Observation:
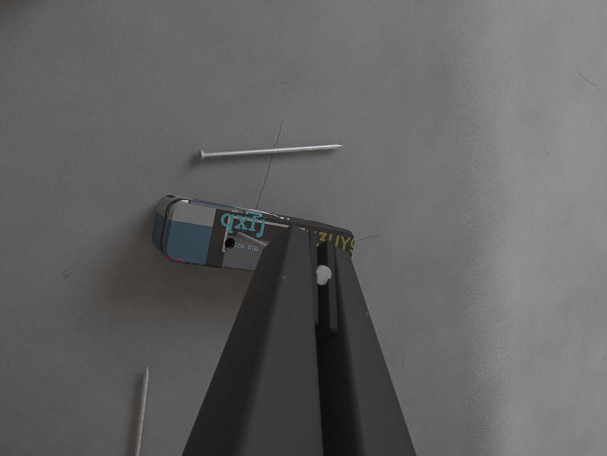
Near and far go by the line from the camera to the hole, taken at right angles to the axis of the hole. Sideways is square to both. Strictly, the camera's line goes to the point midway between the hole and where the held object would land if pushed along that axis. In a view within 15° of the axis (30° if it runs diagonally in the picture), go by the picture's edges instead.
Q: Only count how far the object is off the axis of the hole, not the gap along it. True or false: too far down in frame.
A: False

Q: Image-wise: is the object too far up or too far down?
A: Too far up
